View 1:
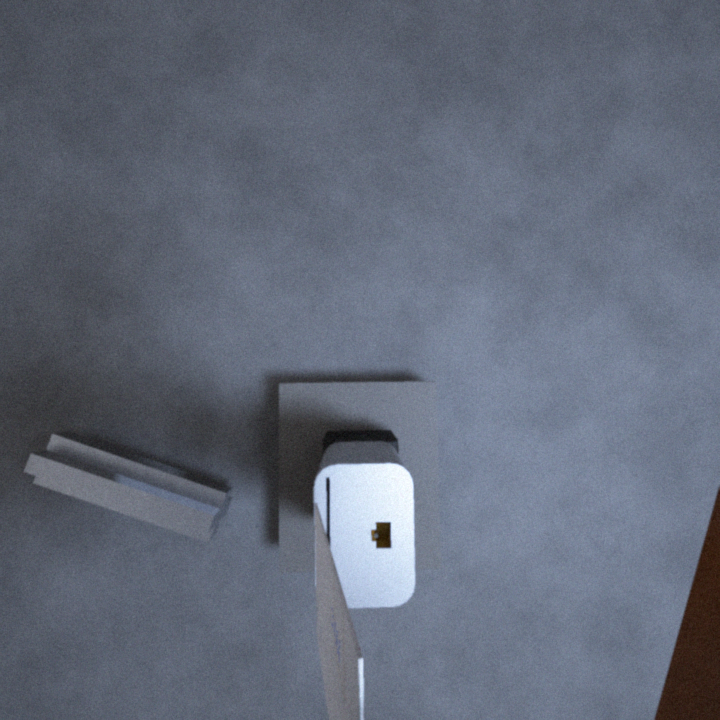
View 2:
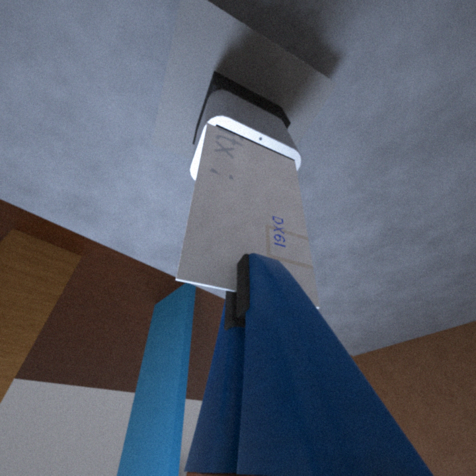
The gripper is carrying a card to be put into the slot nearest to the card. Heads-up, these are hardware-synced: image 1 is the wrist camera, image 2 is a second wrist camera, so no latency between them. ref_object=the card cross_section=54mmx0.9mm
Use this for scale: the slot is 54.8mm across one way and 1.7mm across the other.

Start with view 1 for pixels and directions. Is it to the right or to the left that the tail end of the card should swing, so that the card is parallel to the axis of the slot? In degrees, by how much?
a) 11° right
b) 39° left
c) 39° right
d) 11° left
d
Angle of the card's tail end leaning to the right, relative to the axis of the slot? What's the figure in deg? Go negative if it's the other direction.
11
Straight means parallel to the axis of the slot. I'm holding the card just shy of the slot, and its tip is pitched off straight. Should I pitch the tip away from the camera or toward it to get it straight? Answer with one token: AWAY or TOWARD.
TOWARD
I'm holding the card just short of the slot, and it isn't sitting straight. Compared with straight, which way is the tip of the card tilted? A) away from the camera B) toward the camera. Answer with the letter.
A
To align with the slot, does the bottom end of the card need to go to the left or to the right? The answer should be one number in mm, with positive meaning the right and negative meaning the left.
3
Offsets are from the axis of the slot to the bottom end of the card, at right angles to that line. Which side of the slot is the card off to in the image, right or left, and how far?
Left, 3 mm
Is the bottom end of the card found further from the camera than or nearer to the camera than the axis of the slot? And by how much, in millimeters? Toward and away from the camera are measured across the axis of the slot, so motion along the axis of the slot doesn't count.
Further, 7 mm
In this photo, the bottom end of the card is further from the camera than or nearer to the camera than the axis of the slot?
Further
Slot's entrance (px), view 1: (328, 536)
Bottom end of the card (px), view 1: (316, 567)
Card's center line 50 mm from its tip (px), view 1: (334, 658)
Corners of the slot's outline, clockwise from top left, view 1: (326, 478), (329, 478), (330, 595), (327, 595)
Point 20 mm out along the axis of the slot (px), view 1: (325, 558)
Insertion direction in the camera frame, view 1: [-0.03, 0.05, 1.00]
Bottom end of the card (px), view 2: (253, 143)
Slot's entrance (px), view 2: (257, 144)
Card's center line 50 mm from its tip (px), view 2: (254, 213)
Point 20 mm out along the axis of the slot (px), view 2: (261, 159)
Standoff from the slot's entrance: 14 mm
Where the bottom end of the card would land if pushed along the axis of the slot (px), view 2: (251, 133)
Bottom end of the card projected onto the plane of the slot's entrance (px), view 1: (319, 550)
